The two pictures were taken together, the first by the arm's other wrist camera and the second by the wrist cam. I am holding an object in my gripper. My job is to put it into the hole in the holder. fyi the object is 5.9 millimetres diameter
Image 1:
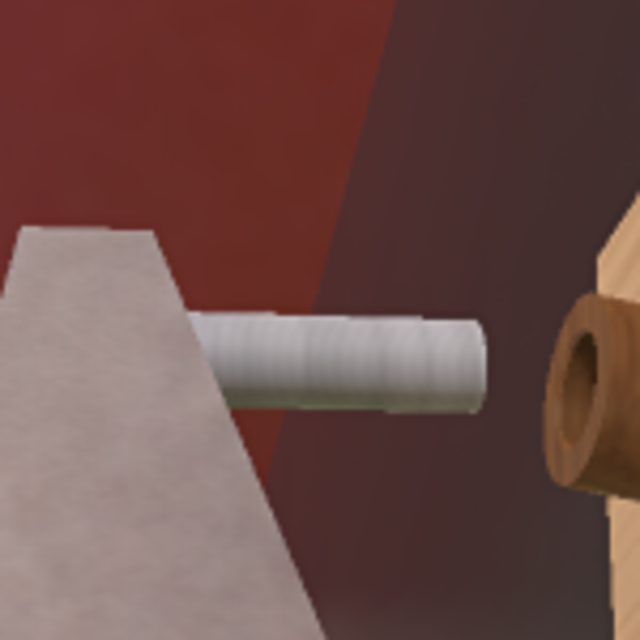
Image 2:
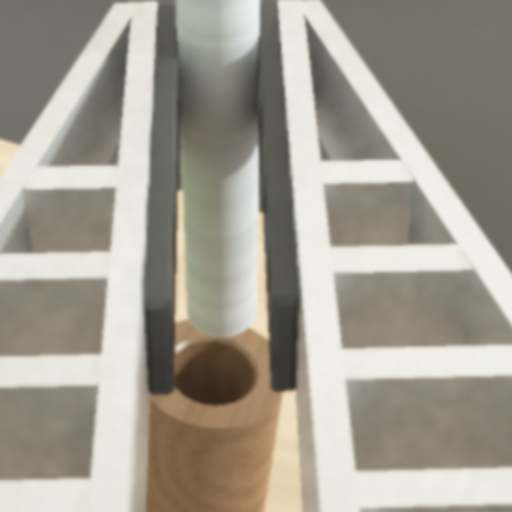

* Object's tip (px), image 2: (221, 308)
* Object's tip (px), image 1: (473, 366)

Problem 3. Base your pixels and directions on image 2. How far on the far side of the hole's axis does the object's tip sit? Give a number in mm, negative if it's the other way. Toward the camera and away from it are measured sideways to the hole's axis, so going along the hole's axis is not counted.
0

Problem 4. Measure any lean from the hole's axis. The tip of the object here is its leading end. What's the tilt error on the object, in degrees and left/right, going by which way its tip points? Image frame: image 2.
6° right
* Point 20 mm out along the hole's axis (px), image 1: (273, 323)
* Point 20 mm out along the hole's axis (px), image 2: (237, 177)
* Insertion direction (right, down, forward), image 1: [0.98, 0.21, -0.01]
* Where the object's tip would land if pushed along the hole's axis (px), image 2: (213, 370)
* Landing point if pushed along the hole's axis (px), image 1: (575, 388)
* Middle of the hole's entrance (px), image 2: (212, 369)
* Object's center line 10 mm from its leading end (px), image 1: (320, 362)

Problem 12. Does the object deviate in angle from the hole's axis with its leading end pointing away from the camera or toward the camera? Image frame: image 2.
Away

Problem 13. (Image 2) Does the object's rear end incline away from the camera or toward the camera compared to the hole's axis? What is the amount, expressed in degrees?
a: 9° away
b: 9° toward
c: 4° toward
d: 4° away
b
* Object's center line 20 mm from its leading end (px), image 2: (219, 129)
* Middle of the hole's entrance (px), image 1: (575, 388)
